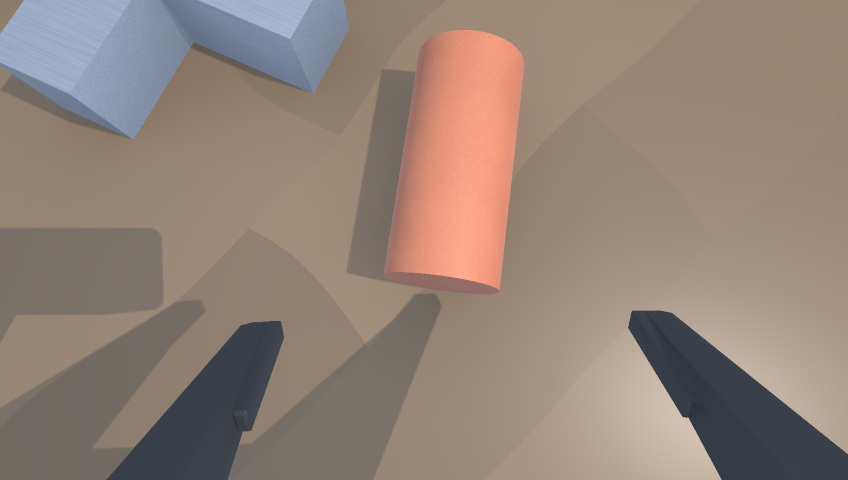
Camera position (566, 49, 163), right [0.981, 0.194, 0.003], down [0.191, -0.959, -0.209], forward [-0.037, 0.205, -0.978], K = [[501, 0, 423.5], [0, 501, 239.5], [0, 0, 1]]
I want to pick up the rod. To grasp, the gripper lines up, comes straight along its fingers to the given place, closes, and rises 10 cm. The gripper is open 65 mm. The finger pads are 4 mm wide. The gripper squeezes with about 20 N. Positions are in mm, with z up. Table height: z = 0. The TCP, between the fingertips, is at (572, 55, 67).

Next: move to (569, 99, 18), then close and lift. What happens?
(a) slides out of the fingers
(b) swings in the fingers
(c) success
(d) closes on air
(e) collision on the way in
c

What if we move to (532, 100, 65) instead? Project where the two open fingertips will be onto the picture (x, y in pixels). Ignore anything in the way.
(155, 78) and (460, 70)

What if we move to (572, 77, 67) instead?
(311, 216) and (641, 207)

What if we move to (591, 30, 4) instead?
(380, 432) and (596, 425)

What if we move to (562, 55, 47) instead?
(263, 322) and (549, 314)

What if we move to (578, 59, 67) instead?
(322, 313) and (665, 303)

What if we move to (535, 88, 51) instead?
(184, 158) and (460, 151)

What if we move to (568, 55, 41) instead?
(295, 328) and (567, 321)

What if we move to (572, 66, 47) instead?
(319, 285) and (598, 277)
